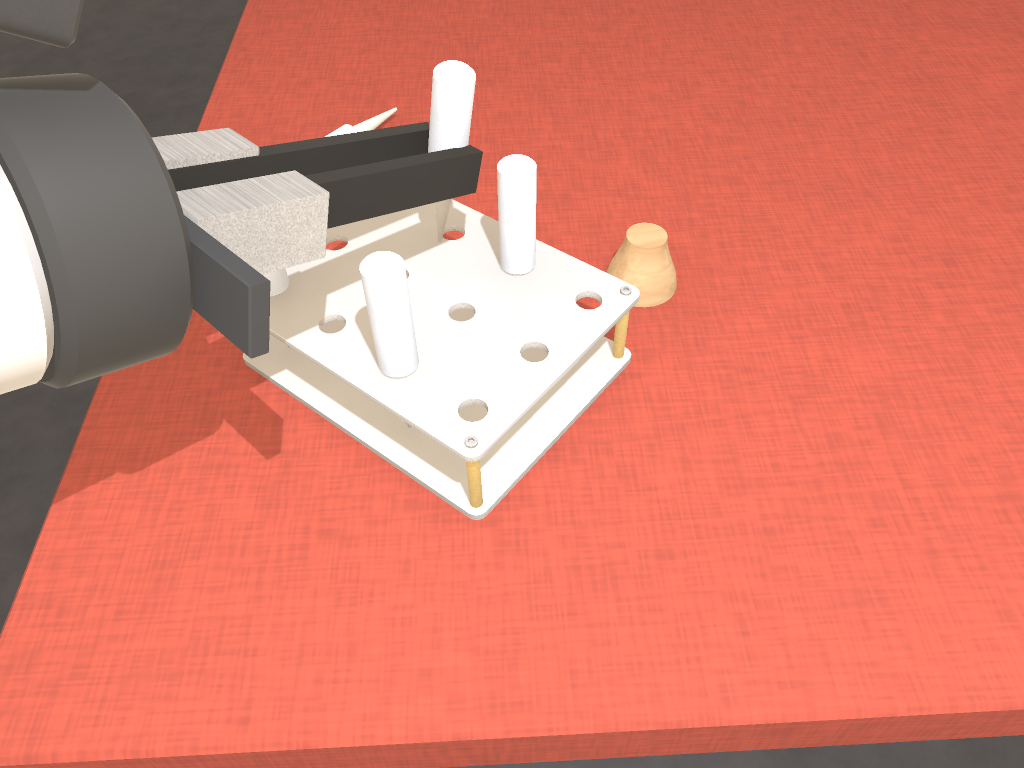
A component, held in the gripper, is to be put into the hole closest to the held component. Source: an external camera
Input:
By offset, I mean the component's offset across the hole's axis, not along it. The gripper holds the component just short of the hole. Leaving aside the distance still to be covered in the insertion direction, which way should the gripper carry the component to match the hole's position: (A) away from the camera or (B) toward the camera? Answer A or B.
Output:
A
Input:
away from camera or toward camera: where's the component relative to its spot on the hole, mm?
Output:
toward camera, 5.1 mm
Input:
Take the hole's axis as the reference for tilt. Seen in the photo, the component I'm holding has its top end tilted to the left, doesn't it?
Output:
No
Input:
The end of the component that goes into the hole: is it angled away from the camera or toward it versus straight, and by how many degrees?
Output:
Away from the camera, 10°
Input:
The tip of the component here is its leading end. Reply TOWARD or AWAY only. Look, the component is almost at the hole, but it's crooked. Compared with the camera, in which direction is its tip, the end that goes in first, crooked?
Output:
AWAY
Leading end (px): [439, 240]
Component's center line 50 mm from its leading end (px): [447, 151]
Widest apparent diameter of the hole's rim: 25 px
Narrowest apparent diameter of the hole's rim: 15 px
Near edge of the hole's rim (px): [453, 240]
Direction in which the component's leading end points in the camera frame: [-0.14, 0.53, 0.84]
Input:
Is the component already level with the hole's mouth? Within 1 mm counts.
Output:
Yes
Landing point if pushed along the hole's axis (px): [439, 240]
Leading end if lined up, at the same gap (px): [452, 231]
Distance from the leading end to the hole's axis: 7.9 mm
